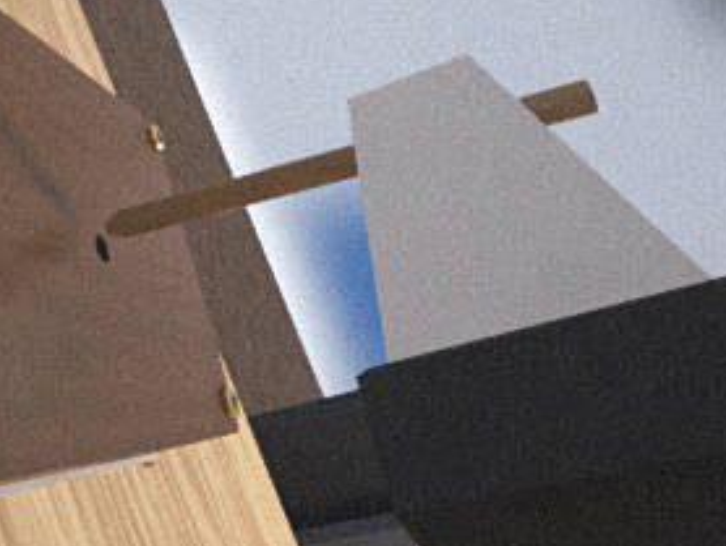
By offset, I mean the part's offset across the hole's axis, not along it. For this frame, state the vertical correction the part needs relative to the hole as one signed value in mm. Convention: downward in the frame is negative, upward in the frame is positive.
-2.7 mm
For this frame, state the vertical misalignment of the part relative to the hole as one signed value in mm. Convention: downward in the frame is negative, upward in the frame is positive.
+2.7 mm
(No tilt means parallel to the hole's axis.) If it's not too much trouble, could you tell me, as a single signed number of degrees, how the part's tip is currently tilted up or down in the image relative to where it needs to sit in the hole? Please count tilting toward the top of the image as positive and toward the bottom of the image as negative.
+4°
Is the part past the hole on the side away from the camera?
No
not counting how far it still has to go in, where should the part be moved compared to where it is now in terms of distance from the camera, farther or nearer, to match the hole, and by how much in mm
farther, 4.6 mm
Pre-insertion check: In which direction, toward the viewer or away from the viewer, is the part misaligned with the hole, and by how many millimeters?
Toward the viewer, 4.6 mm
